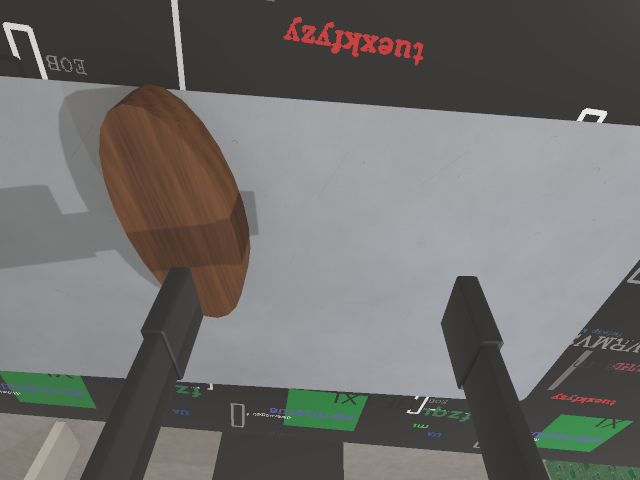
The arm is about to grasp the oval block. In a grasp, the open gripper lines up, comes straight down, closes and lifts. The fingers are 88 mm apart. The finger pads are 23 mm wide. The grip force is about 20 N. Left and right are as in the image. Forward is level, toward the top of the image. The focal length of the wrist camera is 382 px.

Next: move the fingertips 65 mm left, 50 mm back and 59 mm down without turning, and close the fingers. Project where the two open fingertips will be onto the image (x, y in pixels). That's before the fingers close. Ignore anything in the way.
(128, 272) and (286, 277)

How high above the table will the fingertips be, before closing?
10 mm

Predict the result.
It's held firmly, and lifts cleanly.

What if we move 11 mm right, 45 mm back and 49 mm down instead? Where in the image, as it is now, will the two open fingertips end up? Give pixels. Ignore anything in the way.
(260, 282) and (428, 287)

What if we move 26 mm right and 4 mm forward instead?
(269, 286) and (525, 294)
